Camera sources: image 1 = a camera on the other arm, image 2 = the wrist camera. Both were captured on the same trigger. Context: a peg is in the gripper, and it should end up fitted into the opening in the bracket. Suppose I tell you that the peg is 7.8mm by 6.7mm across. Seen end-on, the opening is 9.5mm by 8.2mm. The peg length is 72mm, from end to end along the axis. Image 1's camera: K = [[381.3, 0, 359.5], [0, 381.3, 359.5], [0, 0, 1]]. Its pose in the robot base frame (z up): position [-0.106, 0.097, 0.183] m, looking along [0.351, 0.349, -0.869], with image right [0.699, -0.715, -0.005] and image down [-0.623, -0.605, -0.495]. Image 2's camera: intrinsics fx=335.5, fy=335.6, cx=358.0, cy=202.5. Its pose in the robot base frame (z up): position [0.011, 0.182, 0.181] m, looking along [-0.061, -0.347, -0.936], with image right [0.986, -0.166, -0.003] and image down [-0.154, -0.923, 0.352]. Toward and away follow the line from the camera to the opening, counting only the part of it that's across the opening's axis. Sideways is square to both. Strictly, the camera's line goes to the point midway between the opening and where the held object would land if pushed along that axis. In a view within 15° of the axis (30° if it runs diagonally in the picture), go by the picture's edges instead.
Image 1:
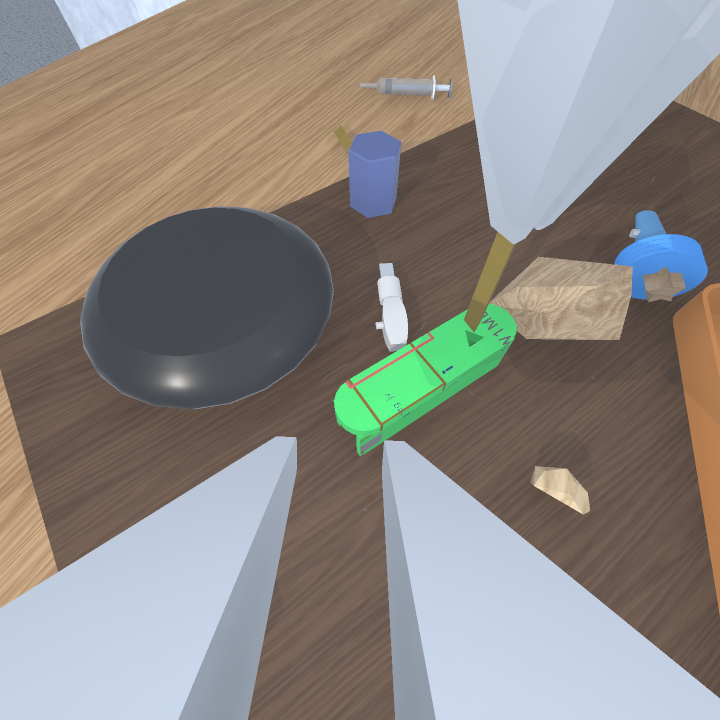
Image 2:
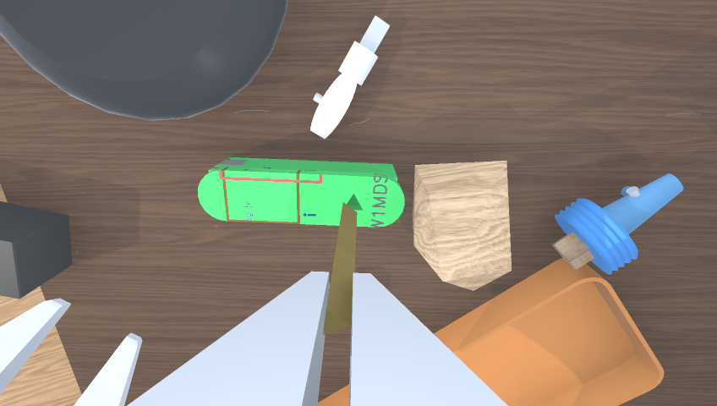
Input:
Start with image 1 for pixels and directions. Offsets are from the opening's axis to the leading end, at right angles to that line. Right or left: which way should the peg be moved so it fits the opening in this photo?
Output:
right
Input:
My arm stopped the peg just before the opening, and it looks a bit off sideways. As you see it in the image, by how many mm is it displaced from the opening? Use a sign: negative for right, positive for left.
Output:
+2.4 mm
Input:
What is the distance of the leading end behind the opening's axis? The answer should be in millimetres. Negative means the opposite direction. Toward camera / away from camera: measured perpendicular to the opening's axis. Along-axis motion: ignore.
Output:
-1.7
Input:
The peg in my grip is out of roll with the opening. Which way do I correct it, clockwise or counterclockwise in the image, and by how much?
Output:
Clockwise, by 24.0°.
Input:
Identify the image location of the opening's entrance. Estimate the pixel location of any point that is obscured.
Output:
(473, 337)
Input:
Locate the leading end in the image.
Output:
(473, 324)
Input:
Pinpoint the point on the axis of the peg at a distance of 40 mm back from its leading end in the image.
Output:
(501, 258)
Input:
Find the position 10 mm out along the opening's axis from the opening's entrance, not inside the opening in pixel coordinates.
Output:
(478, 325)
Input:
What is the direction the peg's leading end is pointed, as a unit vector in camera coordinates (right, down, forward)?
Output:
[0.01, 0.49, 0.87]
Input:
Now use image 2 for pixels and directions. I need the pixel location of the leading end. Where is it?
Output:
(346, 210)
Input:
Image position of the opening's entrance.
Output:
(353, 204)
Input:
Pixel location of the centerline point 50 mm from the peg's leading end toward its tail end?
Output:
(339, 273)
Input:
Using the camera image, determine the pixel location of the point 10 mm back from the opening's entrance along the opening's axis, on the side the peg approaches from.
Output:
(352, 212)
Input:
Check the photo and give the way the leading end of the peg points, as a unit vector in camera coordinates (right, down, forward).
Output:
[0.01, -0.35, 0.94]
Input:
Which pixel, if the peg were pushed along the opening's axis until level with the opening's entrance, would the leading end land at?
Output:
(347, 201)
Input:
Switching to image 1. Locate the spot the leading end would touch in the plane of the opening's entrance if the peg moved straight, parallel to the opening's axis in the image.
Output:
(466, 338)
